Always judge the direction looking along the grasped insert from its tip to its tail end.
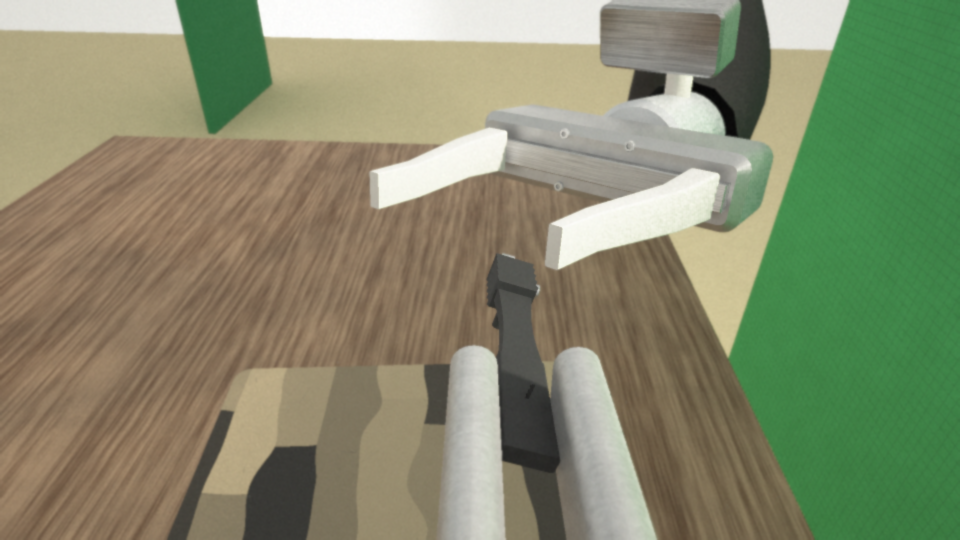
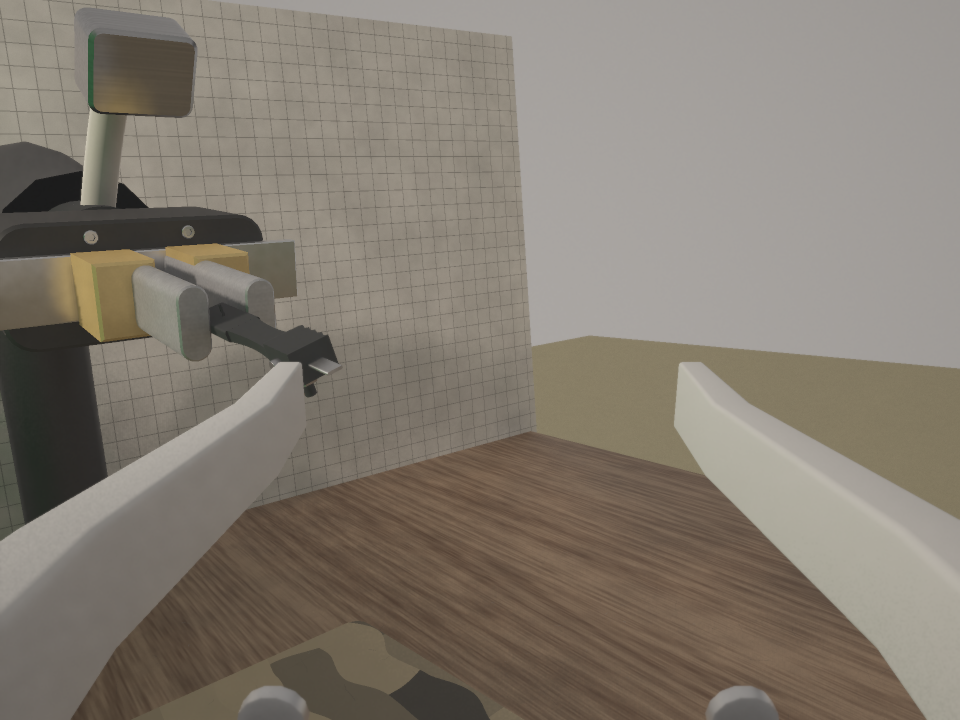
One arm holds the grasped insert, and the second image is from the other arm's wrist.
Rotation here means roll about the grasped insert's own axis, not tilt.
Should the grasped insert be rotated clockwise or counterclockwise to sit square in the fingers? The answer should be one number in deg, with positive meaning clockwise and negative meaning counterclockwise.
17

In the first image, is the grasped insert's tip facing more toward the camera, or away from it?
Away
